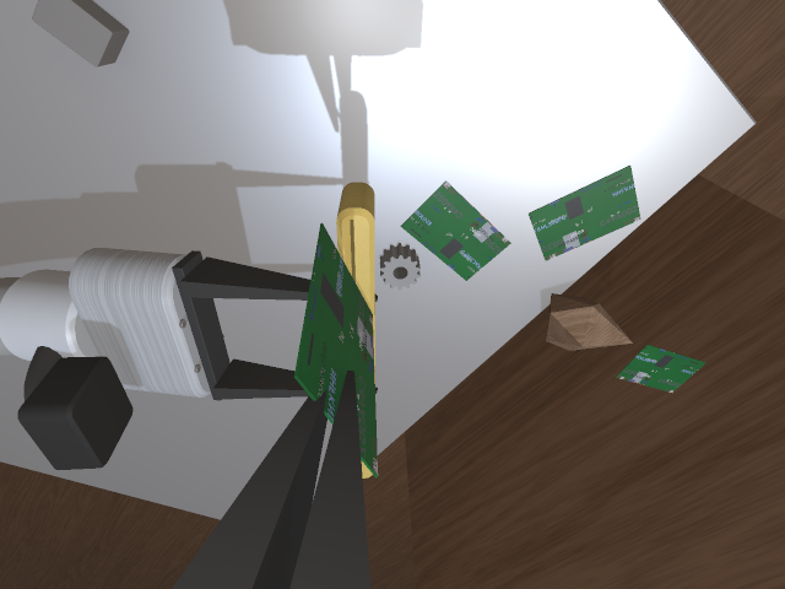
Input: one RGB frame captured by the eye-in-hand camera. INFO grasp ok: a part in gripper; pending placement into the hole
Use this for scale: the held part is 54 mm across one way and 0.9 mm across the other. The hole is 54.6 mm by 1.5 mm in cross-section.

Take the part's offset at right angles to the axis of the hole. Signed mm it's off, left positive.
2.3 mm
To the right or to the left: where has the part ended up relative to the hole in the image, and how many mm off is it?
To the left, 2.3 mm
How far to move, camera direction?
2.5 mm away from the camera.
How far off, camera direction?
2.5 mm too close to the camera.
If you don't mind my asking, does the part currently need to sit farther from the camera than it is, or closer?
farther
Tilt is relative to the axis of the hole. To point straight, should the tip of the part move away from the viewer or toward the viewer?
away
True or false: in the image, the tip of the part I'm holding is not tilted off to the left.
False
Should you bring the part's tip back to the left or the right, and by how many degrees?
The right, 2°
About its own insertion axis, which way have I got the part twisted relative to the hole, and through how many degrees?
Counterclockwise, through 23 degrees.
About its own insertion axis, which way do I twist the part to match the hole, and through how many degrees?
Clockwise, through 23 degrees.
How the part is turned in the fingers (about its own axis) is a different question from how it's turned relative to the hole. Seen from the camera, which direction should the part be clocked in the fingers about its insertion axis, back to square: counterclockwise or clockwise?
clockwise
